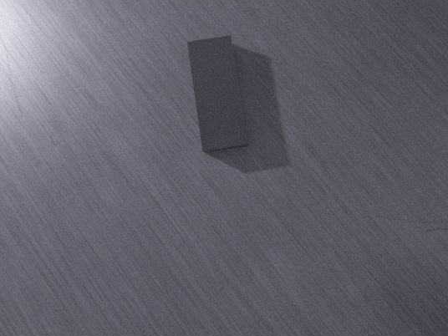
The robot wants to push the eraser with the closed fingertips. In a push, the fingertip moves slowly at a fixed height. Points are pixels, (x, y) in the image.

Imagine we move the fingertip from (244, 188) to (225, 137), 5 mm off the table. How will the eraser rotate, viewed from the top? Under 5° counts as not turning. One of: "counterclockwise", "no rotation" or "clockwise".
no rotation
